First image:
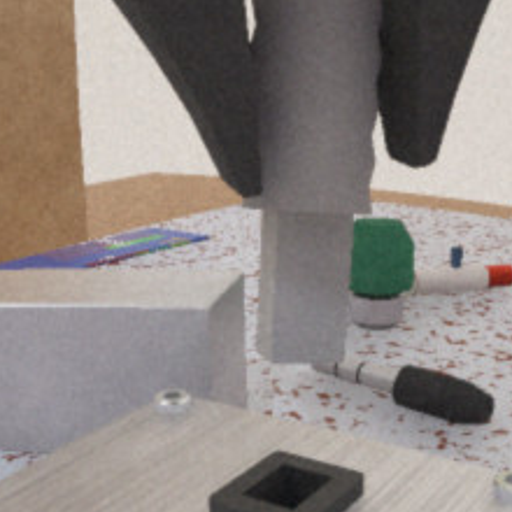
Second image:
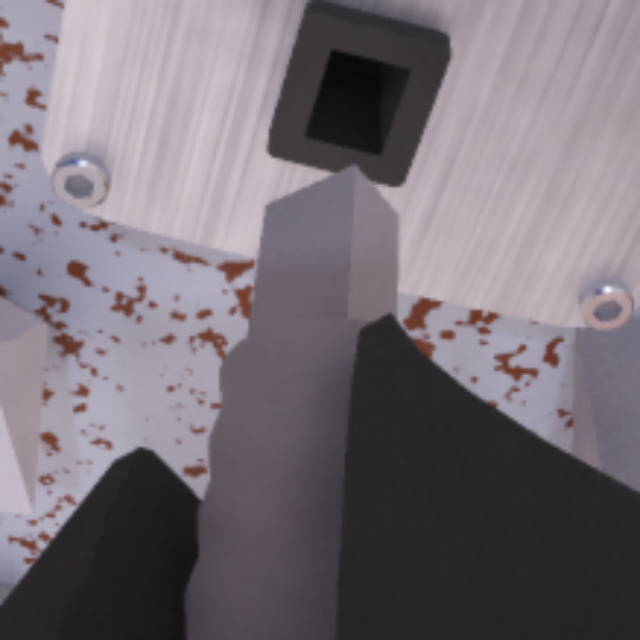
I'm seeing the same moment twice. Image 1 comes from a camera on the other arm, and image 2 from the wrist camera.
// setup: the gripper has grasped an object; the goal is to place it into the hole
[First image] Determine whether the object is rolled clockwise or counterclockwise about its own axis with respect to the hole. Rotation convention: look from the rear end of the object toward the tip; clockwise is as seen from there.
Clockwise
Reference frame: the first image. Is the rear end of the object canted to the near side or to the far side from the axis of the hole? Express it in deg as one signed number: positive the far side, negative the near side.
8
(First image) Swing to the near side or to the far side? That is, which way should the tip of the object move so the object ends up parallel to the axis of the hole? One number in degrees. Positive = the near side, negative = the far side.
-8
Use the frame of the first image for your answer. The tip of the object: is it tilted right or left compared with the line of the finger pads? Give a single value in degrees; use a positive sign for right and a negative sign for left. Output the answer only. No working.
-13
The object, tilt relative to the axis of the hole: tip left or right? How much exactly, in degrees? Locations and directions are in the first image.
3° left
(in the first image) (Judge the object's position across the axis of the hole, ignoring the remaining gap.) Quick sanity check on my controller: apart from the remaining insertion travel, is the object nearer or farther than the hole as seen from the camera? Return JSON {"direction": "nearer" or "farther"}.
{"direction": "nearer"}
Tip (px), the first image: (299, 358)
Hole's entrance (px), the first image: (288, 485)
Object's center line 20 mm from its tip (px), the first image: (307, 204)
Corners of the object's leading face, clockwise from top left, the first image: (257, 353), (324, 352), (342, 363), (272, 364)
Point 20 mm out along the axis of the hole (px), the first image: (286, 351)
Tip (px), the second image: (332, 207)
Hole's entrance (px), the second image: (356, 103)
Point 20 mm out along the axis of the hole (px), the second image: (352, 216)
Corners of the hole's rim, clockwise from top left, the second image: (331, 48), (411, 69), (380, 156), (303, 137)
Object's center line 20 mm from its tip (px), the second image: (318, 384)
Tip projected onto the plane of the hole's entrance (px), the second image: (338, 98)
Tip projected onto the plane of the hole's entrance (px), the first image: (299, 489)
